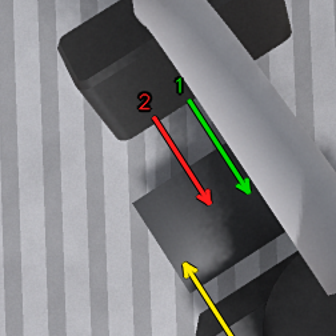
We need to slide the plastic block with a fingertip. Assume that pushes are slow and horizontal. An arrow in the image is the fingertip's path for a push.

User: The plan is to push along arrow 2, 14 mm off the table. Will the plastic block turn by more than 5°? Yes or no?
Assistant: No
